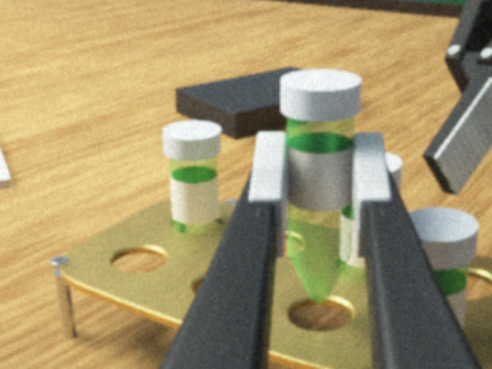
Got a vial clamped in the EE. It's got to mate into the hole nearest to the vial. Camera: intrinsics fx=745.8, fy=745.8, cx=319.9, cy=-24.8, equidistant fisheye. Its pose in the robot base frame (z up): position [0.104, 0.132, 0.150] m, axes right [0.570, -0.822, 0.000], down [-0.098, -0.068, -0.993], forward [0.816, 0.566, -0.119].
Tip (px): (319, 299)
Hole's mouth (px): (320, 312)
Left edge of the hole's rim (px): (288, 312)
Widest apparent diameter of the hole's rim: 64 px
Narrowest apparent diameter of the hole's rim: 34 px
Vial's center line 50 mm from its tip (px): (320, 136)
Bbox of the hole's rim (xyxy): [288, 296, 352, 330]
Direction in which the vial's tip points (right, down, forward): [0.00, 0.99, 0.12]
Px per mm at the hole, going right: 3.5
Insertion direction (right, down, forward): [0.00, 0.99, 0.12]
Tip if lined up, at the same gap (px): (320, 293)
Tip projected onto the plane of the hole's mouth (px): (319, 319)
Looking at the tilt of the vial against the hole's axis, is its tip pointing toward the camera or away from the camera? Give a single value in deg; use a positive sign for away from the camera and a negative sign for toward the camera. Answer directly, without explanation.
0
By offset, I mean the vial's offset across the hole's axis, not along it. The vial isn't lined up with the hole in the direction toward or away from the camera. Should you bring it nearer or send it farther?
Farther
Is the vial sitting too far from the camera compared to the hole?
No
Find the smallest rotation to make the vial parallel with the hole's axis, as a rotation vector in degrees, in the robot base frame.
[0, 0, 0]
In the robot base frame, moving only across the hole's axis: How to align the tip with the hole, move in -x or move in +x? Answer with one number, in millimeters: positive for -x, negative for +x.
-3.2
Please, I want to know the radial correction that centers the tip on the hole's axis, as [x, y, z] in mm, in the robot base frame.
[3.2, 2.0, 0.0]
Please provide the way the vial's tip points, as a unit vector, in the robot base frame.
[0.00, 0.00, -1.00]
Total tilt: 0 deg
